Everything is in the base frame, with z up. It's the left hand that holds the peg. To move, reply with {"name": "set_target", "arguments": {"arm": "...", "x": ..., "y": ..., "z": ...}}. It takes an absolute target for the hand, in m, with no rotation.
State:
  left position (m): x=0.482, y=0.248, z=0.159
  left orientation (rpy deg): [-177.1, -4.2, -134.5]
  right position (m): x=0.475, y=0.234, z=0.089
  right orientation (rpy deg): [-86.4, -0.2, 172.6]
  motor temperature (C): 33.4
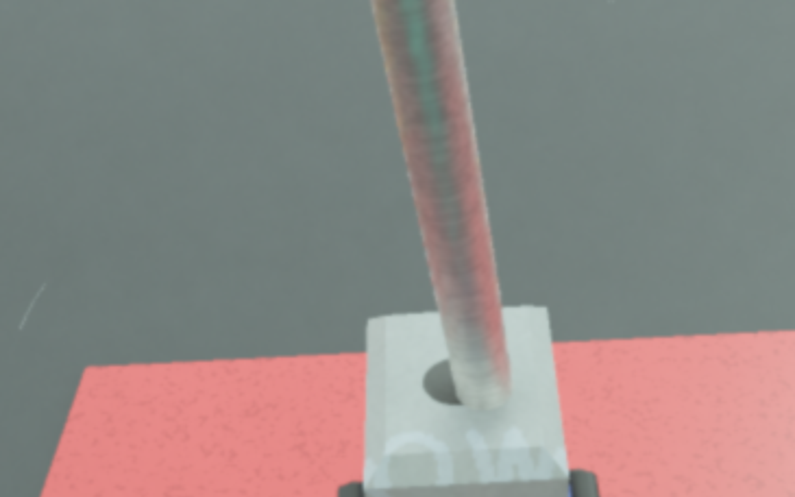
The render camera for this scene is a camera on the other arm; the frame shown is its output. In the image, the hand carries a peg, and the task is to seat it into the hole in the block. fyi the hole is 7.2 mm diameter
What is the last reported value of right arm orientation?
[-86.4, -0.2, 172.6]
